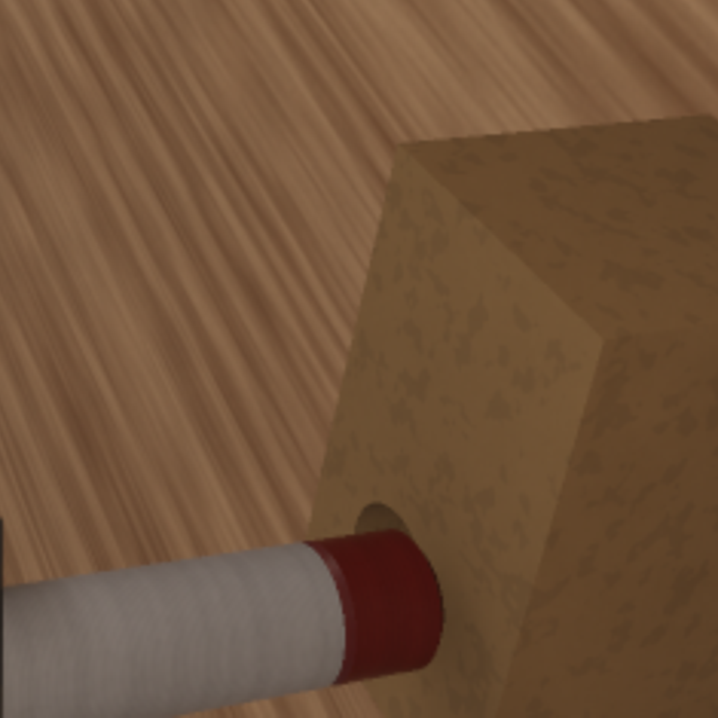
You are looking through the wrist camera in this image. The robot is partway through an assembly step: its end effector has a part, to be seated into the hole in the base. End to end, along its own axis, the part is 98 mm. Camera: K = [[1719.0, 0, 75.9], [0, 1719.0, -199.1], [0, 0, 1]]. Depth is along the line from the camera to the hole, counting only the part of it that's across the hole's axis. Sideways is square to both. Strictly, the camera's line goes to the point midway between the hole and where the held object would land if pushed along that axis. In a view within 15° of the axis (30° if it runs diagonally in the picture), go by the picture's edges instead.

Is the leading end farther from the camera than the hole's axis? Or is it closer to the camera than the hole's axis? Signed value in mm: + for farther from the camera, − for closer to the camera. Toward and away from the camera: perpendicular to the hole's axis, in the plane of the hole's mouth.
-7.4

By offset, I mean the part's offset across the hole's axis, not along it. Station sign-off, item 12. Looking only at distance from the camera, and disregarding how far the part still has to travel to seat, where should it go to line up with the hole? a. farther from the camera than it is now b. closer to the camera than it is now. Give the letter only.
a

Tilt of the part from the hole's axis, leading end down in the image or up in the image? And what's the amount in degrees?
down, 2 degrees

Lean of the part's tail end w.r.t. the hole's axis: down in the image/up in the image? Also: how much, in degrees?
up, 2 degrees

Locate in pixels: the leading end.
(412, 596)

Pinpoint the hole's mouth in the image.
(389, 571)

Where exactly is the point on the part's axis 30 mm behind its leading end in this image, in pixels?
(72, 654)

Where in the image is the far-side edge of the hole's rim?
(357, 578)

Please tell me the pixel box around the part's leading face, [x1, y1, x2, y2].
[382, 540, 444, 653]

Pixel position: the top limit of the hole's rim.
(371, 503)

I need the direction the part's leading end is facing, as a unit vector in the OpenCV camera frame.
[0.91, 0.05, 0.41]

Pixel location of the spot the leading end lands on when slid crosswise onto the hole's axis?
(359, 577)

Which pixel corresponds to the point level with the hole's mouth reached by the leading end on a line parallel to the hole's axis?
(442, 590)
